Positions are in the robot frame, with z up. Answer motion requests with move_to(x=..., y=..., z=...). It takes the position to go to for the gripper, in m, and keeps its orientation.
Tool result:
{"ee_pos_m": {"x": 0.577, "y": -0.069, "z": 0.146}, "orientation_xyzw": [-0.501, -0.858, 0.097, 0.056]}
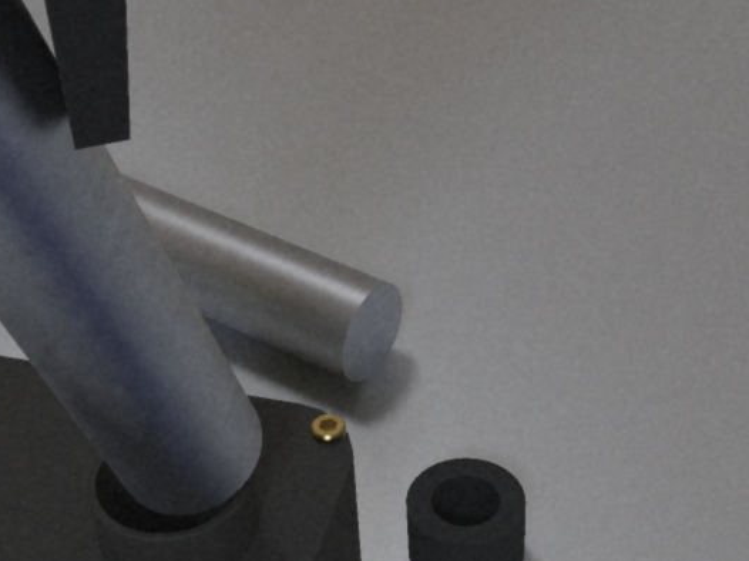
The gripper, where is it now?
{"x": 0.577, "y": -0.069, "z": 0.146}
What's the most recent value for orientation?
[-0.501, -0.858, 0.097, 0.056]
